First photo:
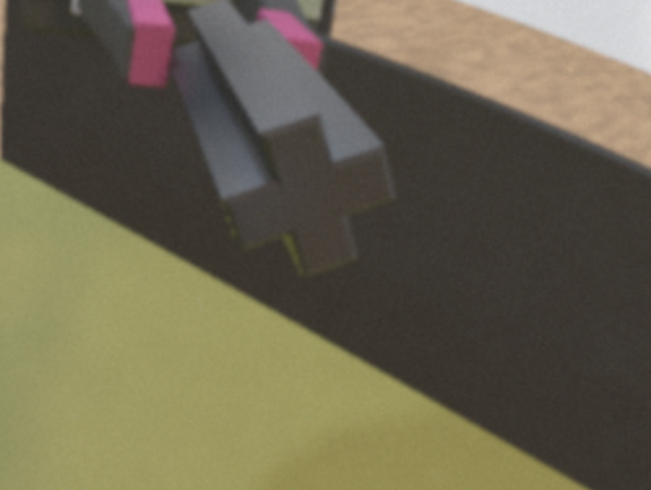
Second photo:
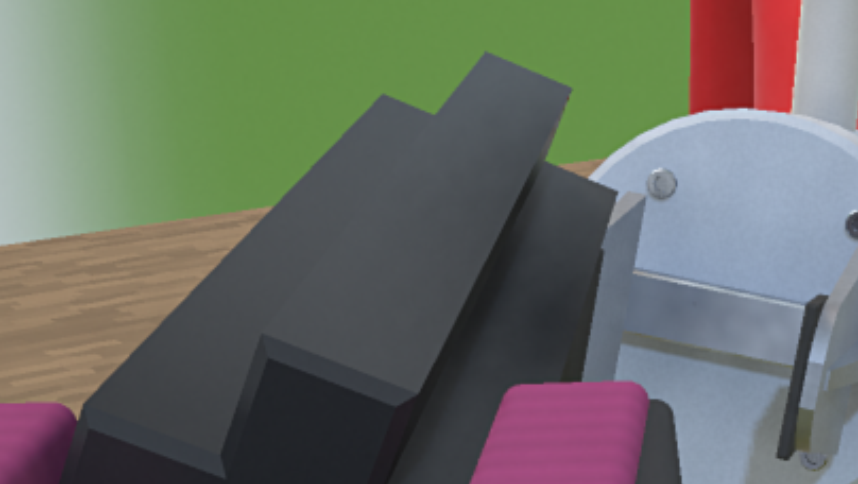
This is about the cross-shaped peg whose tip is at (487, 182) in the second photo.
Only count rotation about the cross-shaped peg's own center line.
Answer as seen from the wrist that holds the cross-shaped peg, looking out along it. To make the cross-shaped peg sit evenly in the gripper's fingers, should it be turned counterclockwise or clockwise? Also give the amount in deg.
counterclockwise, 25°
